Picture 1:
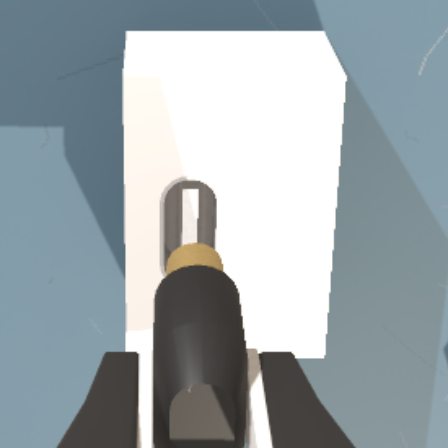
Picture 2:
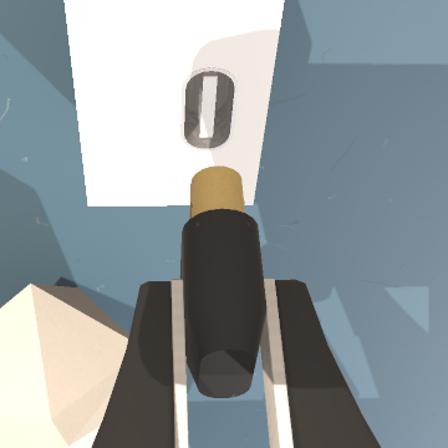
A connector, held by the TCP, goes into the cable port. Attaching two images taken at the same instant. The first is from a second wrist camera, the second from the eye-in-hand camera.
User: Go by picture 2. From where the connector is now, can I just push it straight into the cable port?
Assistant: Yes. It's lined up and straight, so guide it straight in.
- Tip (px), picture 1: [194, 300]
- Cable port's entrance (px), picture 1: [189, 234]
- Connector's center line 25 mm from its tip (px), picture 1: [201, 425]
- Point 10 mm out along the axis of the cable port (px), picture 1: [192, 269]
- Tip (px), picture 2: [214, 202]
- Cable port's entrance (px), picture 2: [208, 111]
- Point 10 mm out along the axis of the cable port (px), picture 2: [211, 159]
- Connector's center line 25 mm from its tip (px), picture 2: [225, 360]
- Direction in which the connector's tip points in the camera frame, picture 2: [-0.03, -0.80, 0.59]
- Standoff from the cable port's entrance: 18.1 mm
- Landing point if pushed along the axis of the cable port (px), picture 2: [208, 112]
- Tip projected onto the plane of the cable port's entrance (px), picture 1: [190, 233]
